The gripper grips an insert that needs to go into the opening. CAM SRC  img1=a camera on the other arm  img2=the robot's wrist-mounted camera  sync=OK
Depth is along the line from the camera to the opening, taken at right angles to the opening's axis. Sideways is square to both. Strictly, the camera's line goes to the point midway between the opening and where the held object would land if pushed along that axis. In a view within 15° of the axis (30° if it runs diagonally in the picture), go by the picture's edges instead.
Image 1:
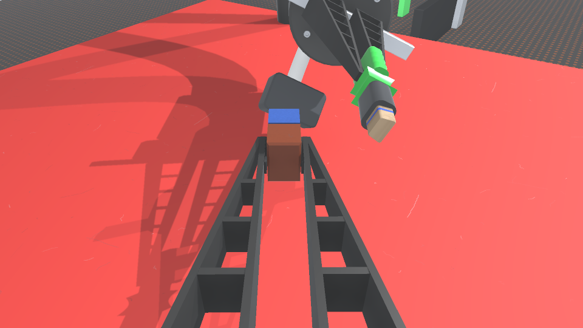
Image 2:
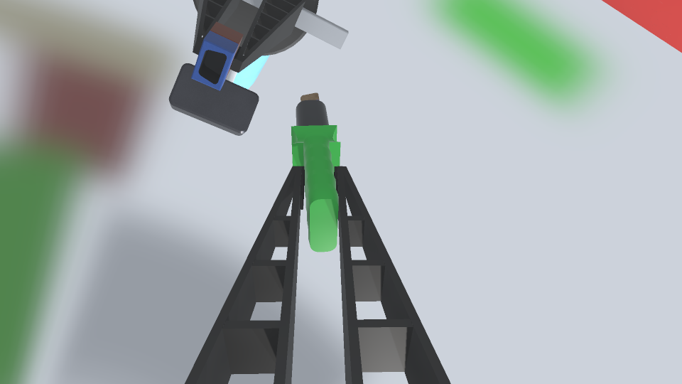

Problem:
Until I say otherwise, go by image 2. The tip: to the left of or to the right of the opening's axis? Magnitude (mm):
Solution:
Right, 38.0 mm
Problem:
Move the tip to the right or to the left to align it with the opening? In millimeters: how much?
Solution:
Left, 38.0 mm
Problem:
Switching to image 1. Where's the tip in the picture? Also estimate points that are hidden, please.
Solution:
x=381, y=129
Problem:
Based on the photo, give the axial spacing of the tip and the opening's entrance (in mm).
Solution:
1.3 mm
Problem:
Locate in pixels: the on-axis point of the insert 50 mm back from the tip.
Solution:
x=369, y=77
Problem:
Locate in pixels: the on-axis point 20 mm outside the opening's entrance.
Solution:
x=284, y=103
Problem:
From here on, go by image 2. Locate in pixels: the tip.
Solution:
x=309, y=106
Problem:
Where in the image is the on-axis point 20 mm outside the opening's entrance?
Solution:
x=199, y=87
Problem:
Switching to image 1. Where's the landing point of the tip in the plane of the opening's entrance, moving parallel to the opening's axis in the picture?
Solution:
x=381, y=131
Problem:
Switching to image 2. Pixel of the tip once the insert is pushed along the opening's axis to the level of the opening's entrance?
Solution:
x=309, y=104
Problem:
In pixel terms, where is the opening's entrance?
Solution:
x=212, y=66
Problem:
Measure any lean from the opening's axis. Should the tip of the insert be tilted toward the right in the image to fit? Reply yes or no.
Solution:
yes
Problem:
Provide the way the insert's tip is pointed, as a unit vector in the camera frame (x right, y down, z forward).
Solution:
[-0.11, -0.62, 0.78]
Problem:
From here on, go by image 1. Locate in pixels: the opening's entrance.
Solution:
x=284, y=126
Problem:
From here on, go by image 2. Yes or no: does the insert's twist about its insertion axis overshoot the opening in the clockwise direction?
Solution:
No
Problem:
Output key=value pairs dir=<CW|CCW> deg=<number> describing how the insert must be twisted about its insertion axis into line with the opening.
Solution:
dir=CW deg=25.3
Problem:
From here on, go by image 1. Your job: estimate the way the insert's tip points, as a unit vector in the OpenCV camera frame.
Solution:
[-0.08, 0.60, -0.80]
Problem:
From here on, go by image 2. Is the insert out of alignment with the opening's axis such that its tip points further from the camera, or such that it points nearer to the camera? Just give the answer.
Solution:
Nearer
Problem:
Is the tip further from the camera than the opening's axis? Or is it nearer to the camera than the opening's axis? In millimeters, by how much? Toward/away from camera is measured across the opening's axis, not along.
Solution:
Further, 2.5 mm
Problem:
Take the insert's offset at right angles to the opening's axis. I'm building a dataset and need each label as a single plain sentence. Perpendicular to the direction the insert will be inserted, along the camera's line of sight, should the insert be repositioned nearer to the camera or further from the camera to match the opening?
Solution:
It should be repositioned nearer to the camera.
